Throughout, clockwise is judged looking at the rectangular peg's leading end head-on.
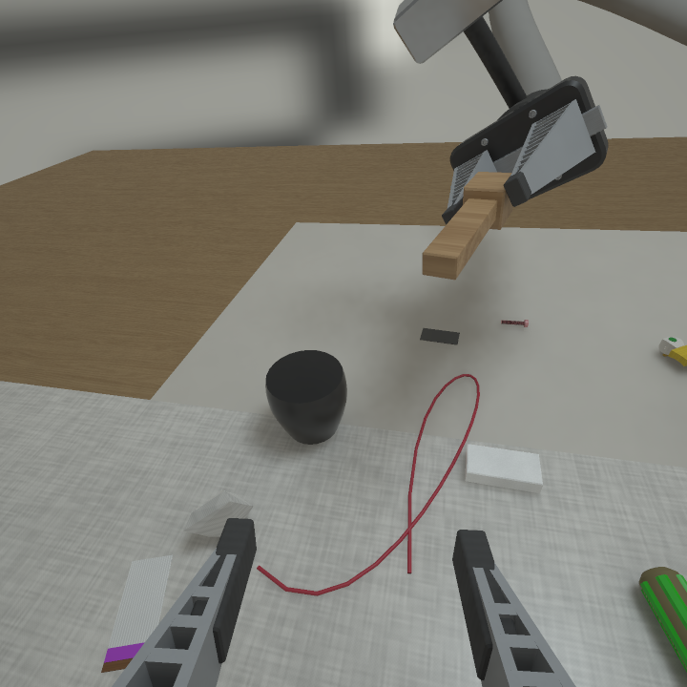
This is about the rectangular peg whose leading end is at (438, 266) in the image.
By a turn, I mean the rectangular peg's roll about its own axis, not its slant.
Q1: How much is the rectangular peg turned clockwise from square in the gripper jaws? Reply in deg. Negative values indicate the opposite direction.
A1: +30
